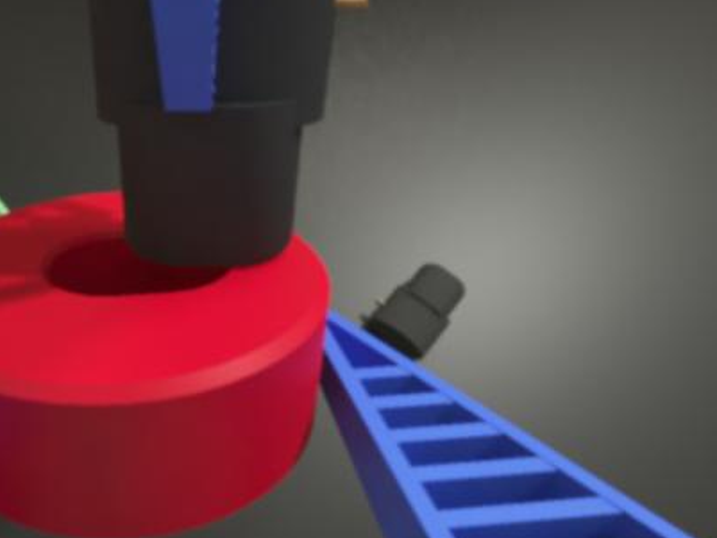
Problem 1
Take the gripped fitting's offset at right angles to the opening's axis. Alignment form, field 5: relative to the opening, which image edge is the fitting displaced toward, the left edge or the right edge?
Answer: Right edge
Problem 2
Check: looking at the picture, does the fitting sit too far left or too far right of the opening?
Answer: Too far right
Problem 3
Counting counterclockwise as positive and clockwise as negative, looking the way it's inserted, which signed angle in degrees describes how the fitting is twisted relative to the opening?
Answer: -10°
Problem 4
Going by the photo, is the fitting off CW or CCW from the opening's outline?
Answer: It's off 10° CW.
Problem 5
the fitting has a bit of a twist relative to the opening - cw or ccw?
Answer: cw
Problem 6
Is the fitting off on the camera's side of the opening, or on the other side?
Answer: the other side
